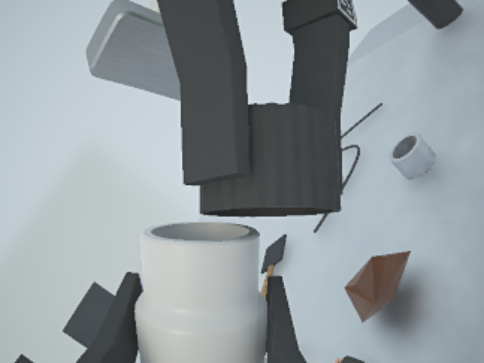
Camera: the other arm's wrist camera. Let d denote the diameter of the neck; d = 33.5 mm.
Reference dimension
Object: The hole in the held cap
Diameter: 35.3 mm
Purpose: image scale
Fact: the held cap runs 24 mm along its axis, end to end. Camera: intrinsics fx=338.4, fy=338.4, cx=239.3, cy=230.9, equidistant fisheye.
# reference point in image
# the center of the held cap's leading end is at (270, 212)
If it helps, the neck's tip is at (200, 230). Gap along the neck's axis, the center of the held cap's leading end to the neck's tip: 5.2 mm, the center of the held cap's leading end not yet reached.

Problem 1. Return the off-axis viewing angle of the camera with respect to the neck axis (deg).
80°
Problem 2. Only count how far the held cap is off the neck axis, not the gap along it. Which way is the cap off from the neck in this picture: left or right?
right
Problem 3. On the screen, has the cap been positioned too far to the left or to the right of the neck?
It has been positioned too far to the right.
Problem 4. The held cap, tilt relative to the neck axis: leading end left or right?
Right
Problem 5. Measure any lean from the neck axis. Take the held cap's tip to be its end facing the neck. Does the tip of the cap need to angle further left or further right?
Further left
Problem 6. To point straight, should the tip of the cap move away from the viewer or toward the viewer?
away
